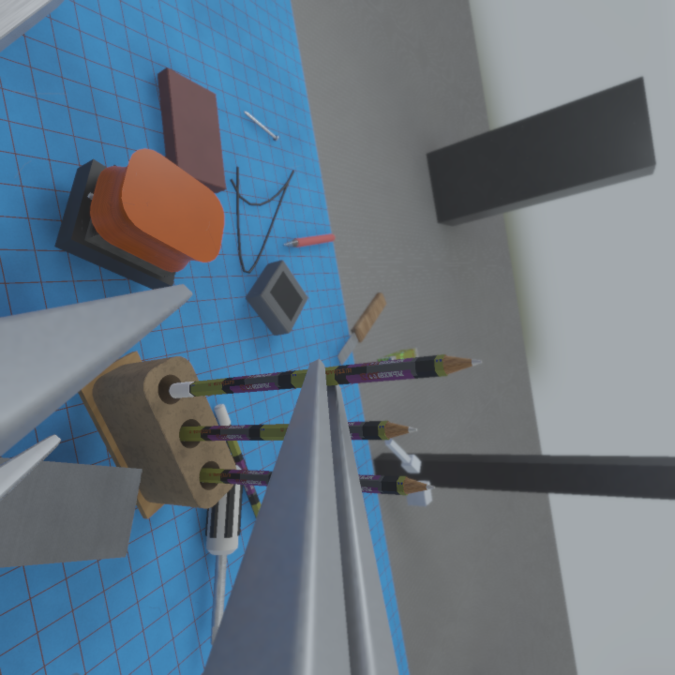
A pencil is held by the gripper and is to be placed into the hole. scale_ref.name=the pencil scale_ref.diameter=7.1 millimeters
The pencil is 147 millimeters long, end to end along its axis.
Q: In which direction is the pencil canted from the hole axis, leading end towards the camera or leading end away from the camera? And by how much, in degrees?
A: 0.2° away
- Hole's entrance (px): x=170, y=389
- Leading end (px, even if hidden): x=174, y=390
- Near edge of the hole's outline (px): x=157, y=390
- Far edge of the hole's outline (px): x=182, y=388
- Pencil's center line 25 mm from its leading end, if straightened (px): x=210, y=387
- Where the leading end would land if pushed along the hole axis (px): x=168, y=391
